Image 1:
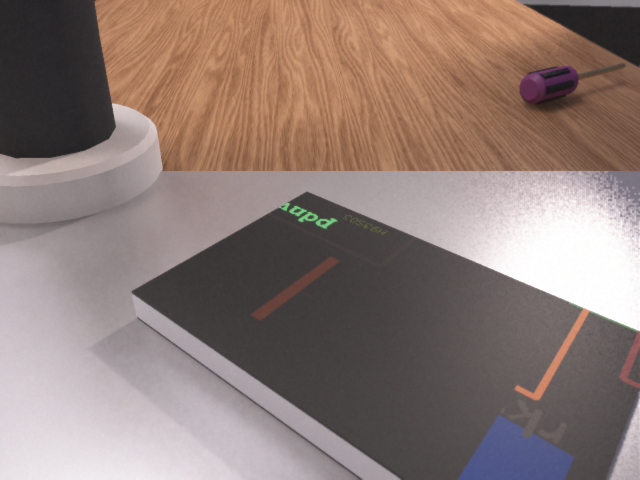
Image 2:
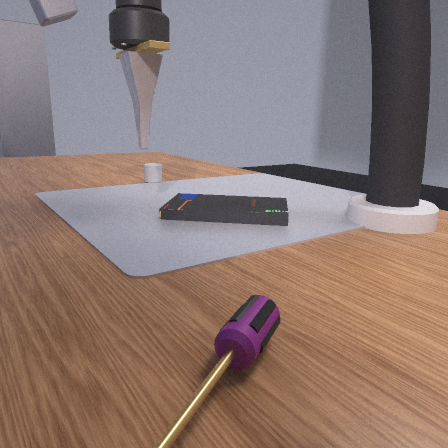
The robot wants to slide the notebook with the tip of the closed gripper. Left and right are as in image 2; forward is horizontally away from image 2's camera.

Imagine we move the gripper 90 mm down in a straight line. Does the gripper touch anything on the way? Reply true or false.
true
